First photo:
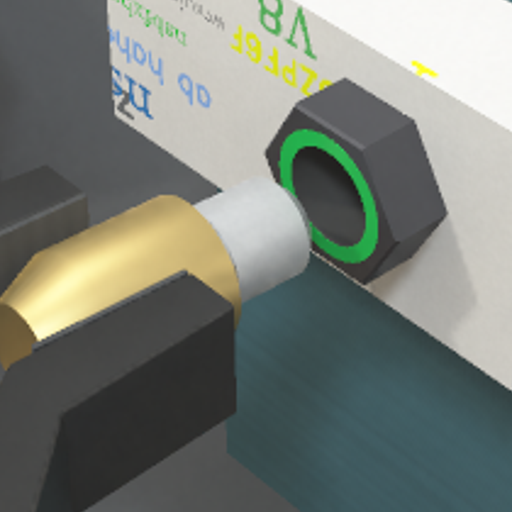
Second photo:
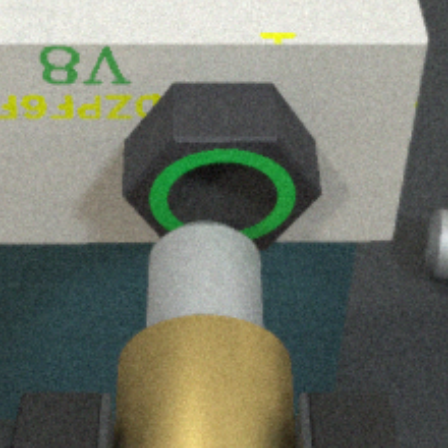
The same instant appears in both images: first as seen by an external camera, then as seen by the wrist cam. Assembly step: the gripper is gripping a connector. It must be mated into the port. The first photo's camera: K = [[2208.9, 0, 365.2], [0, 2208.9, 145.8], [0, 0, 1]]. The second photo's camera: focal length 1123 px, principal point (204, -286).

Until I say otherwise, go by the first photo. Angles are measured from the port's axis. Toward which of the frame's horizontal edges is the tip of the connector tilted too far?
Toward the bottom edge
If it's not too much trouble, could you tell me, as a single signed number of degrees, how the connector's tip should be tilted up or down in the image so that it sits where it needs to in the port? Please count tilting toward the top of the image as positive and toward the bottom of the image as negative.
+2°
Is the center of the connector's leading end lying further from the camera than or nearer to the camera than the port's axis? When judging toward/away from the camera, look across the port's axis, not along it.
further
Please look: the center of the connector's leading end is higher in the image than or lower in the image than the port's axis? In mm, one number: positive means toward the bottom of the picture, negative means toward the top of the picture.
0.1
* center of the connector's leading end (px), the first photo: (287, 220)
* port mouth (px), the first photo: (328, 196)
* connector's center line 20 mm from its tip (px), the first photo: (149, 288)
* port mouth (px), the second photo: (222, 198)
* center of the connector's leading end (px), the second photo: (204, 246)
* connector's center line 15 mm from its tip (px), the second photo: (204, 377)
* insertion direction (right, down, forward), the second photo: [-0.03, -0.51, 0.86]
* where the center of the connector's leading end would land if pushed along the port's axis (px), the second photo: (203, 211)
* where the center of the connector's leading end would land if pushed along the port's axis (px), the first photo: (315, 204)
